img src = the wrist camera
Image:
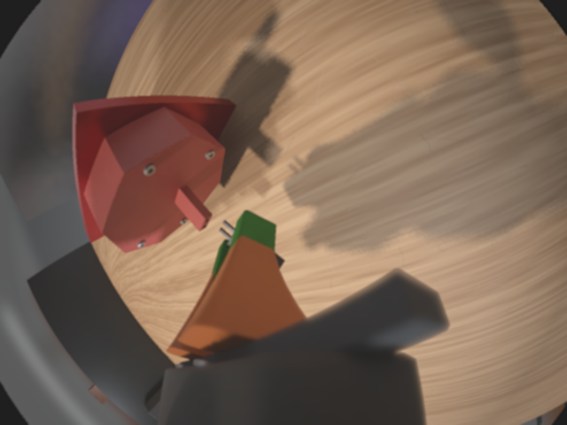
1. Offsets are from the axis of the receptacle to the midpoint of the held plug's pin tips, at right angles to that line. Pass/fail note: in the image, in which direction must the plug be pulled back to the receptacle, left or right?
Left
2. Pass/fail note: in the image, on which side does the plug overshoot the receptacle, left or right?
Right
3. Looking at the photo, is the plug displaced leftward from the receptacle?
No
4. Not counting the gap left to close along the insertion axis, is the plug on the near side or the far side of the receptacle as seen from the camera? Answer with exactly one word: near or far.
near
